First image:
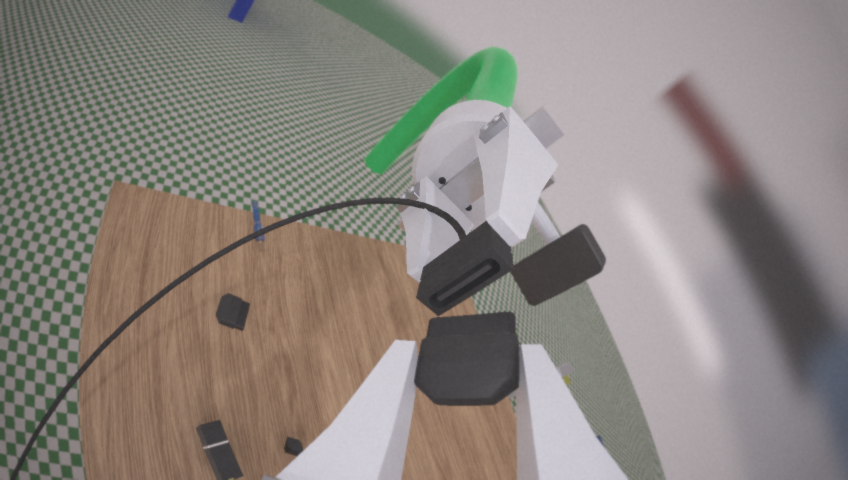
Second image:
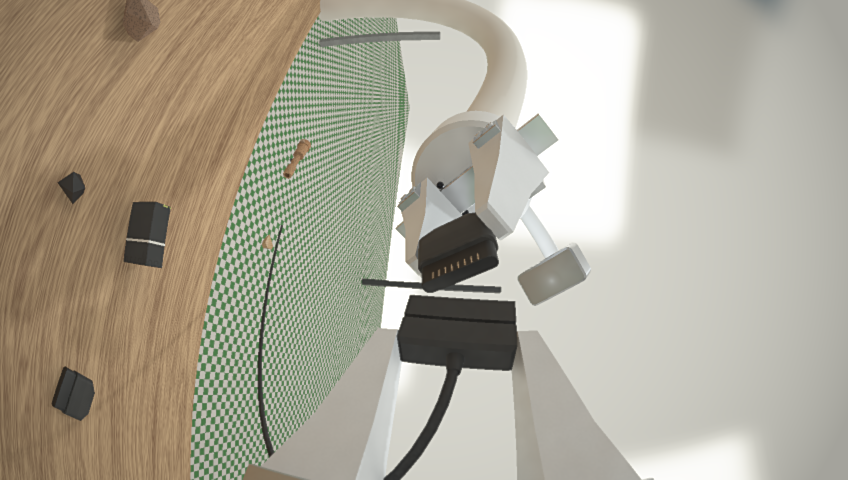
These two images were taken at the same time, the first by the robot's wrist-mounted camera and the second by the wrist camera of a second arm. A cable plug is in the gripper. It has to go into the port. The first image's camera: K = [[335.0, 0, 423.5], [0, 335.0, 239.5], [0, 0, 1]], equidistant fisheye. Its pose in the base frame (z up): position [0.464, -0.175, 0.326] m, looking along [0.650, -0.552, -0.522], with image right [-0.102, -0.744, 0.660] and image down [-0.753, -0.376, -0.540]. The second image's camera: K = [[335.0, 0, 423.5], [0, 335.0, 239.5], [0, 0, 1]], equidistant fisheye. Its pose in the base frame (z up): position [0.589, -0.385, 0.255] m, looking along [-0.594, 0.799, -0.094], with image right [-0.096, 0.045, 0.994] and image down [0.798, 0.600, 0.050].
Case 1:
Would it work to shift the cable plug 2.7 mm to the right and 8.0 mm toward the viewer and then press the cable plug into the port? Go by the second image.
Not yet. That move goes the wrong way. Tilt the cable plug's tail end 10° to the right and 7° away from the viewer, pivoting on its leading end. Twist it 27° anticlockwise, as seen from its tail end. Move the cable plug 2.7 mm to the right and 8.0 mm away from the viewer. Then guide it straight in.
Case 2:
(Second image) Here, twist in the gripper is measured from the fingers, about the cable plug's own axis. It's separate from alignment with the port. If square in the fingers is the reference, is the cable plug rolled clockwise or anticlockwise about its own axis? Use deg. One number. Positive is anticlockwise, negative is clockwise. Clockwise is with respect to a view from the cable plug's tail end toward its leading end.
15
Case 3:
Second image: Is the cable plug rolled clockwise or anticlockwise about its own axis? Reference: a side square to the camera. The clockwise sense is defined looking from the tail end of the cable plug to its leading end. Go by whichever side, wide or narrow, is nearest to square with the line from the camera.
clockwise
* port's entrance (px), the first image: (463,285)
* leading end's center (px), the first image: (471,319)
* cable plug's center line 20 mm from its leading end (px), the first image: (467,366)
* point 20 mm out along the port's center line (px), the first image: (460,321)
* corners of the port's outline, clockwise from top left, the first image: (425,299), (490,255), (503,268), (438,310)
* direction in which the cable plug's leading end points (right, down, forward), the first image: [0.16, -0.68, 0.71]
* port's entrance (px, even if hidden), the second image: (461,310)
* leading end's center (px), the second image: (459,275)
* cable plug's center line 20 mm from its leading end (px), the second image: (456,244)
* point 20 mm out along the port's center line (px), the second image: (465,279)
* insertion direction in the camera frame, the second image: [-0.17, 0.52, -0.84]
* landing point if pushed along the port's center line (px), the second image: (456,294)
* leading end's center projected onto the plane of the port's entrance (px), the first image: (472,299)
